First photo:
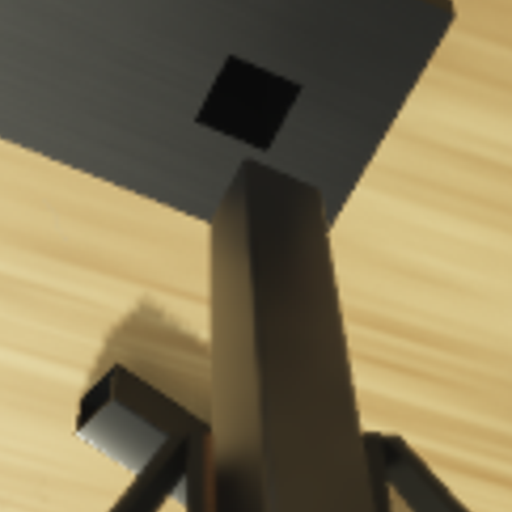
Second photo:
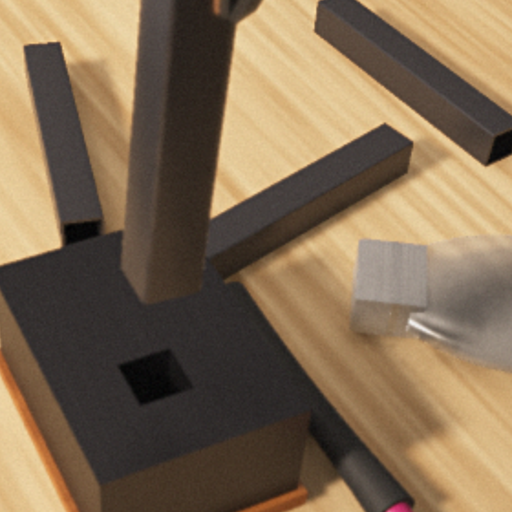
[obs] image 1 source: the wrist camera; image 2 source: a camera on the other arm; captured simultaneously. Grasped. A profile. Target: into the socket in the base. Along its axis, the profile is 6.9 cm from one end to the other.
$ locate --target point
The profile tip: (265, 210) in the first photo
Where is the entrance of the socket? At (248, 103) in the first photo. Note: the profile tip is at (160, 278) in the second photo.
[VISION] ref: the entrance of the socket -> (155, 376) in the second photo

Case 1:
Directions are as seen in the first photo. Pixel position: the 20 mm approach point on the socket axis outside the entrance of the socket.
(250, 180)

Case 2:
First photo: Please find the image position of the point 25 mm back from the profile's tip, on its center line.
(274, 314)

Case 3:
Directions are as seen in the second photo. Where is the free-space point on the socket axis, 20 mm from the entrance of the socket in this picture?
(156, 296)

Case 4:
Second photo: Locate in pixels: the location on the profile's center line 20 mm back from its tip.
(171, 175)

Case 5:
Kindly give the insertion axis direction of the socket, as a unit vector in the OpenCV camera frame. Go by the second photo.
[-0.02, 0.64, 0.77]

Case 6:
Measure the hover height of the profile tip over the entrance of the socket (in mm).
26

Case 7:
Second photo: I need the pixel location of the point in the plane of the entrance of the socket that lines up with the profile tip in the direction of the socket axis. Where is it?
(159, 383)

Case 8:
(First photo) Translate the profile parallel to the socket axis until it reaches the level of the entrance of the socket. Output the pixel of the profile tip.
(260, 109)

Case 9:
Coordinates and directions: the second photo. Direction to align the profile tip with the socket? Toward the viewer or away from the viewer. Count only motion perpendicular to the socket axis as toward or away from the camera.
away

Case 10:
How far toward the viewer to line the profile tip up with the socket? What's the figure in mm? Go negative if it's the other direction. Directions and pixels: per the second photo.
-2

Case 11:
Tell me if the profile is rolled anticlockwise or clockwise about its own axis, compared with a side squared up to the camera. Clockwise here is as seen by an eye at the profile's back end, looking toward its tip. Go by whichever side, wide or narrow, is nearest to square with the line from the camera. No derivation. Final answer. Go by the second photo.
anticlockwise

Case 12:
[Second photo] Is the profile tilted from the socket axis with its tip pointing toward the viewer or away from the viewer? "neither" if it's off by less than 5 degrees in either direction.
neither

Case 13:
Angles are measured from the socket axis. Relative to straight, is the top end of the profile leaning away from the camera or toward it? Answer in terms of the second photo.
It leans 4 degrees away from the camera.

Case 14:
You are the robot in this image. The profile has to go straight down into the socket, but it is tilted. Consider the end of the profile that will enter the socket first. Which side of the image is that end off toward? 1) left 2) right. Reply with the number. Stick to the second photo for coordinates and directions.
1

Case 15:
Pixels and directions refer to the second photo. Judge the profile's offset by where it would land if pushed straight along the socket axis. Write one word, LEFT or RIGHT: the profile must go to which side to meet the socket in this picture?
LEFT

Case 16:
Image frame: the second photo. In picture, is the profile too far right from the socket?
Yes

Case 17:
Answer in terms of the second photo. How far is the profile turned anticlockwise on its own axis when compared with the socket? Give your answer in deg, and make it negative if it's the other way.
-1
